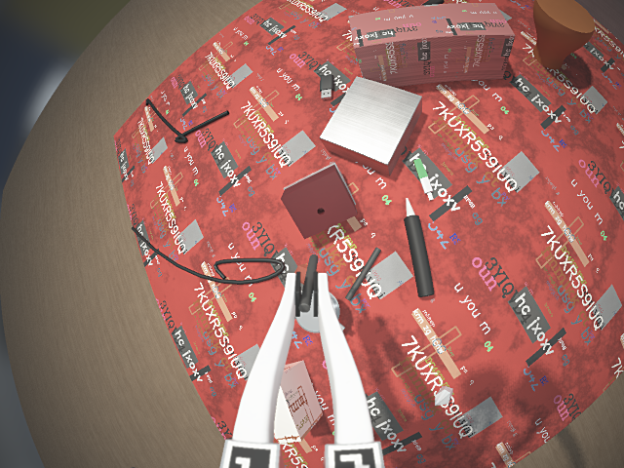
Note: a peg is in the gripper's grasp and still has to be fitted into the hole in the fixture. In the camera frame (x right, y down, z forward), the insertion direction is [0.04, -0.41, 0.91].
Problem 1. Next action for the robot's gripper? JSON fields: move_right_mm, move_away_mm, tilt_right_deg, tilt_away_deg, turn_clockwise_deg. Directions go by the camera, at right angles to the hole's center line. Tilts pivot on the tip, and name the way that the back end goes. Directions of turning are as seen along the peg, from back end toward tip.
{"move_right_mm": 3.4, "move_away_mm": -10.1, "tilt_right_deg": 3, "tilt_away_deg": 0, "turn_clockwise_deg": 0}
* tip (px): (313, 257)
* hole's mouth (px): (320, 211)
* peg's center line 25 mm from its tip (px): (310, 277)
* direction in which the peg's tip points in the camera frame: [0.10, -0.41, 0.91]
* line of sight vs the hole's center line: 20 degrees
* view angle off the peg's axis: 29 degrees
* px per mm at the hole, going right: 1.1
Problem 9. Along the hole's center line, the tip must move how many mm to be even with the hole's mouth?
Unclear from this far: probably 58 to 85 mm. A closer look would help.
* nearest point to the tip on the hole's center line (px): (319, 245)
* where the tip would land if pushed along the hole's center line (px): (316, 221)
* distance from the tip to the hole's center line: 10.7 mm
